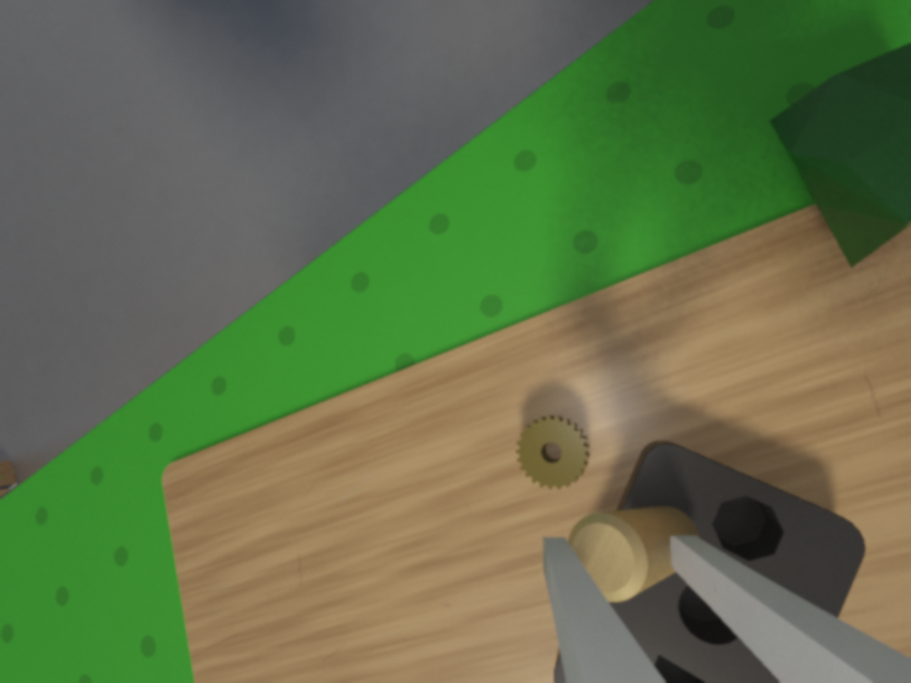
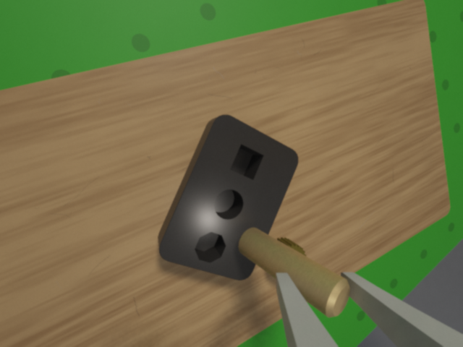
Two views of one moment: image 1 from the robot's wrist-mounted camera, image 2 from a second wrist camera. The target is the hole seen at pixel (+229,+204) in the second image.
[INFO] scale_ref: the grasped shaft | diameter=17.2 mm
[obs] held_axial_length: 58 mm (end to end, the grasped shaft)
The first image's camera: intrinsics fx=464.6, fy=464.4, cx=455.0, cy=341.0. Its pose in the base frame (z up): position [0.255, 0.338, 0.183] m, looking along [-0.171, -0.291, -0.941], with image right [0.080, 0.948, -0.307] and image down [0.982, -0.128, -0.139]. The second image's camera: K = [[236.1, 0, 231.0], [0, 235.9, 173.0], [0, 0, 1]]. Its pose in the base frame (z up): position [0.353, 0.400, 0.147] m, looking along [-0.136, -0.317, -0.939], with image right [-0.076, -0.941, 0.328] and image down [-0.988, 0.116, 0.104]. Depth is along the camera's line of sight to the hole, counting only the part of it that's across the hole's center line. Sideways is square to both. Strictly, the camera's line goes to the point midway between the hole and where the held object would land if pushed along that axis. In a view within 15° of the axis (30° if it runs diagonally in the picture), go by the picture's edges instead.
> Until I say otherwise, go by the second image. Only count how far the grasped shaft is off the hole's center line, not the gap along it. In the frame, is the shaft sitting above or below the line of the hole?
Below
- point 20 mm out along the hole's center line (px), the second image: (241, 213)
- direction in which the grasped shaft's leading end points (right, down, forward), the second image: [-0.61, -0.22, 0.76]
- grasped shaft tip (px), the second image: (247, 239)
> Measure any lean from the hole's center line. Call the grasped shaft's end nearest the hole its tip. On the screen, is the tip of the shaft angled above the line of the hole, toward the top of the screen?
Yes
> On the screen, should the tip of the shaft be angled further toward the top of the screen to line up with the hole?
No
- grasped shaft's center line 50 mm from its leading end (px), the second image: (323, 288)
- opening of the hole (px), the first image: (711, 611)
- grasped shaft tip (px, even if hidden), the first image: (669, 536)
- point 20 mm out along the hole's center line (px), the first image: (727, 643)
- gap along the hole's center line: 3.5 mm
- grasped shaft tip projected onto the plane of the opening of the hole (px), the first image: (668, 533)
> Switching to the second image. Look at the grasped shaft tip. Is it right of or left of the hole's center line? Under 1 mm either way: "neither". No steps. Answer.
right
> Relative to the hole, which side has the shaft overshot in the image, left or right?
Right
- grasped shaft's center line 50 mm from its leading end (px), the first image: (615, 552)
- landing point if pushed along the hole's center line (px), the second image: (245, 237)
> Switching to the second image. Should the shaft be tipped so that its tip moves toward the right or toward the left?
Its tip should move toward the right.
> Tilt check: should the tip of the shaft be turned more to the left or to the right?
right
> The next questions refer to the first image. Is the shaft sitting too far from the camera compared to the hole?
No
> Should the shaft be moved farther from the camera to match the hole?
Yes
